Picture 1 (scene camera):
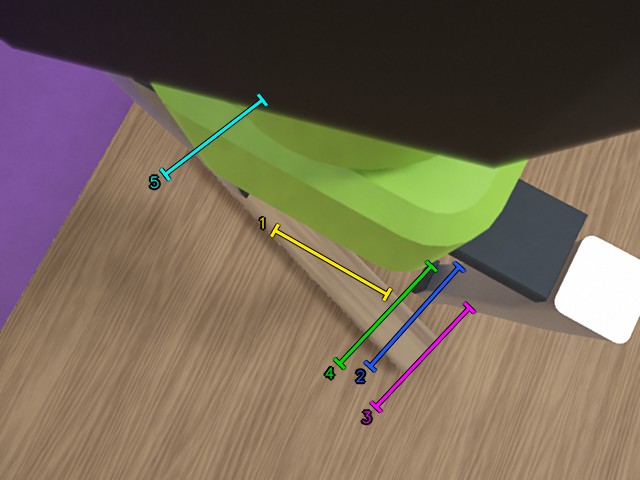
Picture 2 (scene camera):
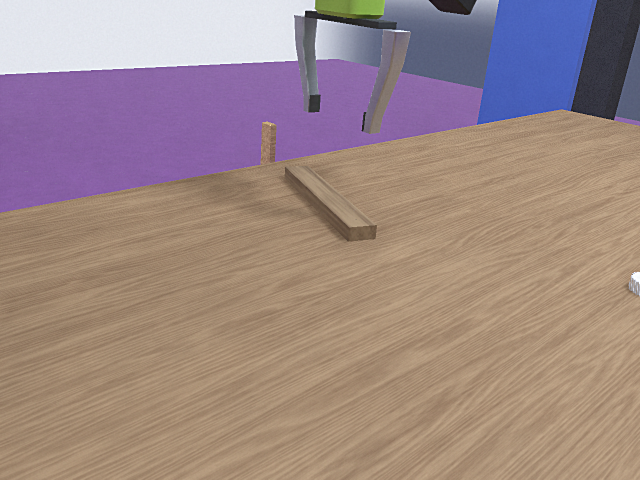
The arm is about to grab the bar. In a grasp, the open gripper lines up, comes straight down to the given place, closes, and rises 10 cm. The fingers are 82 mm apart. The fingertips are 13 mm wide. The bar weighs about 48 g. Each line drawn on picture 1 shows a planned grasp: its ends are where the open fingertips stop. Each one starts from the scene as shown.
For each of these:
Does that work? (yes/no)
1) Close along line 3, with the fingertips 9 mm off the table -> yes
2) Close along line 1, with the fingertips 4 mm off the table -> no
